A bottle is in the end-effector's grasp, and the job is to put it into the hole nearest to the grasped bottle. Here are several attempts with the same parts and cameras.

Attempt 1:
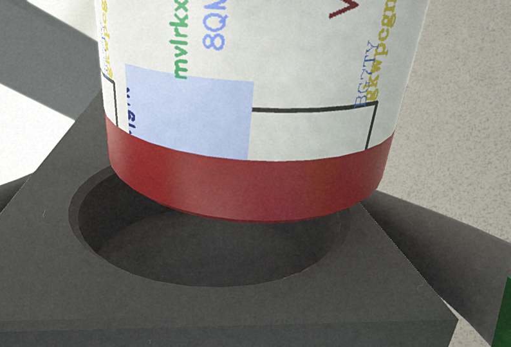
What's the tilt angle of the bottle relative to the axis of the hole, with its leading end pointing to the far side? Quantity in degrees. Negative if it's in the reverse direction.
+2.4
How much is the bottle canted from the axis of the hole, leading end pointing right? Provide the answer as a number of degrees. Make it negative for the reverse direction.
-0.8
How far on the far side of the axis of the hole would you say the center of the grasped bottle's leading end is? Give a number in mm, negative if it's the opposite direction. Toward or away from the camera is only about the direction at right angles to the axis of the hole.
-0.8
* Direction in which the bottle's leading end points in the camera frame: [-0.03, 0.89, 0.46]

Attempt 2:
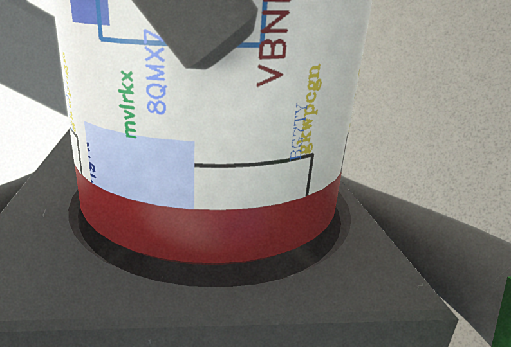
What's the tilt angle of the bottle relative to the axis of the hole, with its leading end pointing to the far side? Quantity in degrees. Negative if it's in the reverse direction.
-0.1
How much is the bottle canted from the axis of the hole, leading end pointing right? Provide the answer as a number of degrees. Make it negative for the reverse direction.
+0.1
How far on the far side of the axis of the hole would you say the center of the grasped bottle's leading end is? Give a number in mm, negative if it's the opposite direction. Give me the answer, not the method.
0.0
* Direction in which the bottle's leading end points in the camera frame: [-0.01, 0.91, 0.42]

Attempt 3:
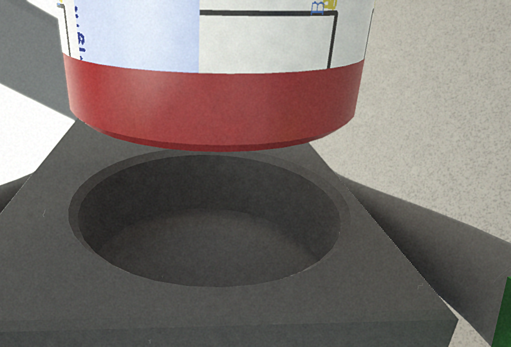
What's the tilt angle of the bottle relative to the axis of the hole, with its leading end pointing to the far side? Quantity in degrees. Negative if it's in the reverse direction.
0.0
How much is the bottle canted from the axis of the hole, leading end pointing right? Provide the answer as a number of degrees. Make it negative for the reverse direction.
0.0
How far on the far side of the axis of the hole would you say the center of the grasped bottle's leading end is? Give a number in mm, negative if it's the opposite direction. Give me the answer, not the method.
0.0
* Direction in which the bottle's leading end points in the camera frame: [-0.02, 0.91, 0.42]

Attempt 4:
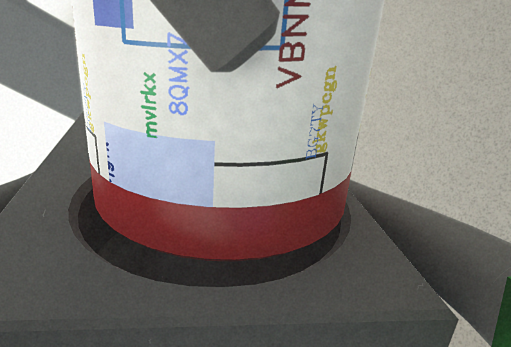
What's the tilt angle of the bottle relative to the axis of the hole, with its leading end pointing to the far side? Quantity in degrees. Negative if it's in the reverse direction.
0.0
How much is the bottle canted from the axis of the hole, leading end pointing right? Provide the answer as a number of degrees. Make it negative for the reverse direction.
0.0
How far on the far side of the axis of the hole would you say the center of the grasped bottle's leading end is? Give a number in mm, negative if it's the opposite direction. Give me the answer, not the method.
+2.0
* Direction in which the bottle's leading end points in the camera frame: [-0.02, 0.91, 0.42]

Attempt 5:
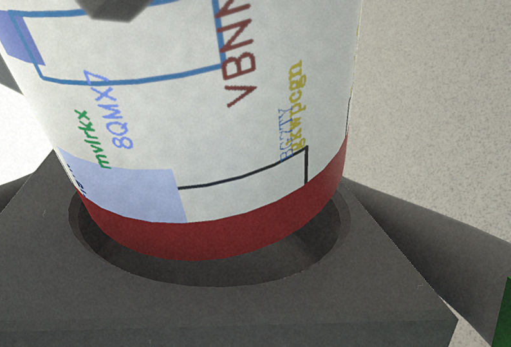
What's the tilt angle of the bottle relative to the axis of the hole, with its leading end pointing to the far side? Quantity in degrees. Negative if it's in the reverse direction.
+18.7
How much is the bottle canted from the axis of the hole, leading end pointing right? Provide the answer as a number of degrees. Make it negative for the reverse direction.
+9.8
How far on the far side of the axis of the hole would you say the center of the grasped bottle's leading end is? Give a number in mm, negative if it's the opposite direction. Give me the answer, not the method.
0.0
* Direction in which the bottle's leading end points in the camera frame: [0.17, 0.72, 0.68]
